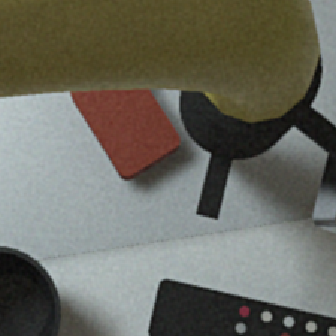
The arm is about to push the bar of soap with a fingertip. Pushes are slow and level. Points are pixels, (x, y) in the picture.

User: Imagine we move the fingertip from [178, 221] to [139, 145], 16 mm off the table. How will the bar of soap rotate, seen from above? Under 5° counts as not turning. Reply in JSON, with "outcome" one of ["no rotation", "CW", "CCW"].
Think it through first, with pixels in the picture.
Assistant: In the picture, it goes mostly up.
The center of mass is at [125, 119].
The push's line passes through the center of mass.
Pushing up, through the center of mass, slides it with almost no turn.
Answer: {"outcome": "no rotation"}
